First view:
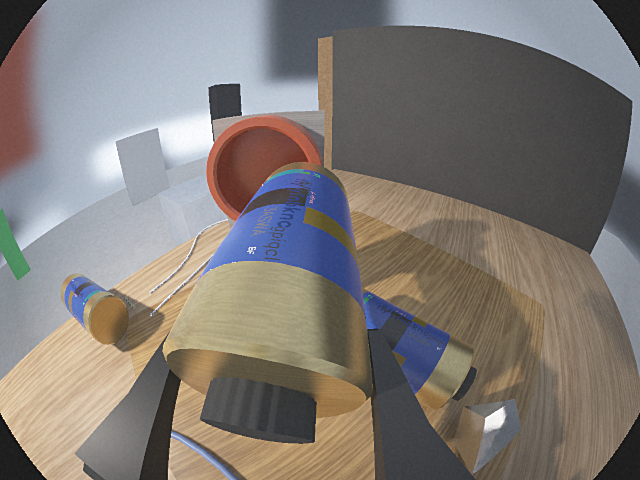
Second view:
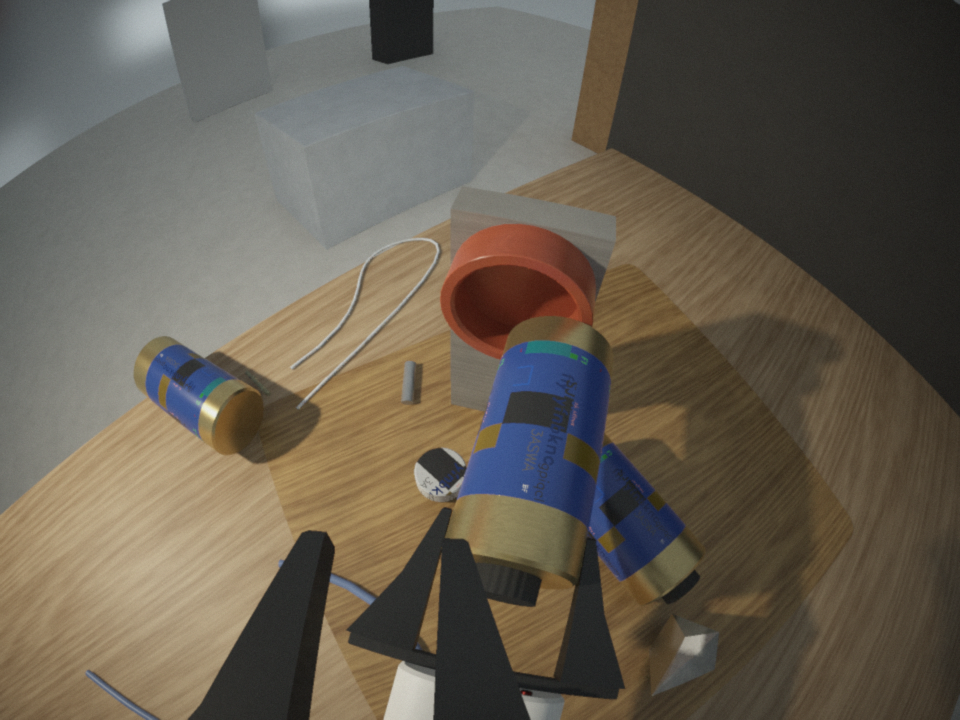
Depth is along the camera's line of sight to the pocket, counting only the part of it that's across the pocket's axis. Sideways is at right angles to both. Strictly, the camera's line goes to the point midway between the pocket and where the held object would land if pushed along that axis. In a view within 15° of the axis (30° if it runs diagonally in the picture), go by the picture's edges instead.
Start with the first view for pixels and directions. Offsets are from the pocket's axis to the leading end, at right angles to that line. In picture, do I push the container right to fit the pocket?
No

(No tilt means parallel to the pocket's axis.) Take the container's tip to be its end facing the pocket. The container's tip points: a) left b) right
b

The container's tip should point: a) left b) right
a

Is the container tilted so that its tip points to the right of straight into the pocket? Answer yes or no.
yes

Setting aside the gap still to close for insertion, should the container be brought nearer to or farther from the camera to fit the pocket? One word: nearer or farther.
nearer
